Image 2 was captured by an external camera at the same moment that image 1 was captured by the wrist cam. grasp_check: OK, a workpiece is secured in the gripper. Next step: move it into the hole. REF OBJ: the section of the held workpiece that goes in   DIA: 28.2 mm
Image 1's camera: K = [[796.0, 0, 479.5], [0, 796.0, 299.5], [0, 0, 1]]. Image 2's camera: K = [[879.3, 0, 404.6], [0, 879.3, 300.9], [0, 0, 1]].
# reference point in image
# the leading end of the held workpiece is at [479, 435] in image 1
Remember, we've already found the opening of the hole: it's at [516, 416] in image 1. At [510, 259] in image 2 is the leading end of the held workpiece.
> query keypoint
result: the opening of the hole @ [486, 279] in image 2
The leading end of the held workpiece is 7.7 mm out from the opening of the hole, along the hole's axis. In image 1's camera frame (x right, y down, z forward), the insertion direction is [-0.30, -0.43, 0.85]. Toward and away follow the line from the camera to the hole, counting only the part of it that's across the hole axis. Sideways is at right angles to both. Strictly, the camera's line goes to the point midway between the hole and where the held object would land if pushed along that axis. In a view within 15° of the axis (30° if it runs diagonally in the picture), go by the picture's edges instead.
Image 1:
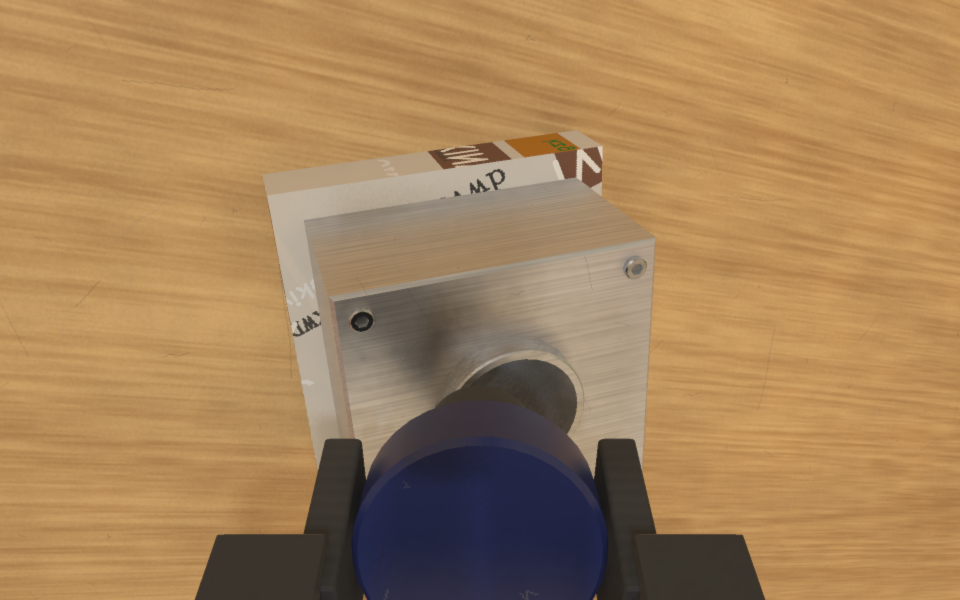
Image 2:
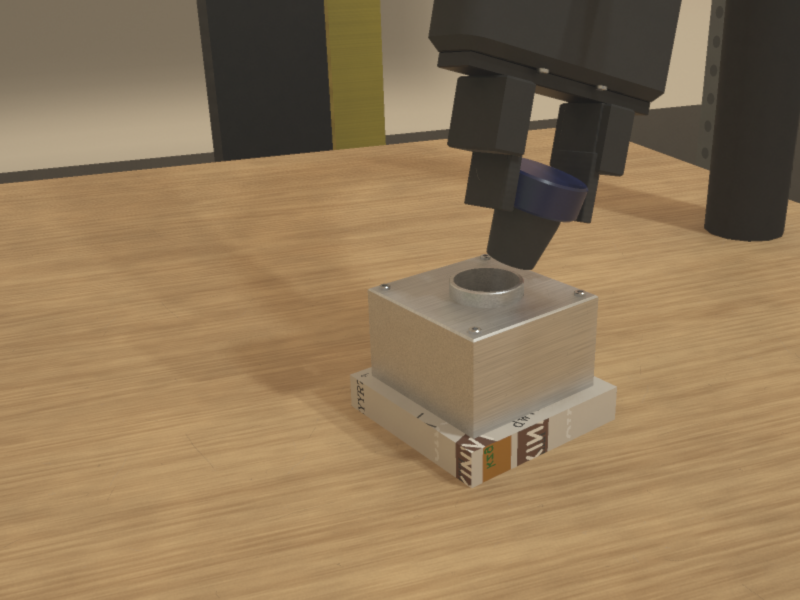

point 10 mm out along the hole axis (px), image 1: [532, 444]
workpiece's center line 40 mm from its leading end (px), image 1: [479, 555]
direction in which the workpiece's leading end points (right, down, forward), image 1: [0.00, -0.30, 0.96]
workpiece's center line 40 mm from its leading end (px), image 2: [543, 171]
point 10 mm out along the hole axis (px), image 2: [486, 257]
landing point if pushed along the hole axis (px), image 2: [509, 275]
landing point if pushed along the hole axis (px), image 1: [468, 414]
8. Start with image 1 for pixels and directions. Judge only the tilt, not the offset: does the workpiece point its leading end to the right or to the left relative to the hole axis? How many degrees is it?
right, 12°
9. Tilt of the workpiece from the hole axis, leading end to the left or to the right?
right
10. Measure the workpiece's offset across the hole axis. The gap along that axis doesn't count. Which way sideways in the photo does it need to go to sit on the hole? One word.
right
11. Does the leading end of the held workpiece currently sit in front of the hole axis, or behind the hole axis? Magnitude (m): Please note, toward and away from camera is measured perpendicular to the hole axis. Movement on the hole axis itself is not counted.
in front, 0.0070 m
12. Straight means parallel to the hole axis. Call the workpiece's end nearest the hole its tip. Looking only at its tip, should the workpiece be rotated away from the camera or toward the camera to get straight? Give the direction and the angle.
Toward the camera, 16°
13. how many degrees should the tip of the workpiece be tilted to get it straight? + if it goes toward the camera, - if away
+16°
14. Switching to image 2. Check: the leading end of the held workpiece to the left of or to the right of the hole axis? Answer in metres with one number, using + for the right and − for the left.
0.0100
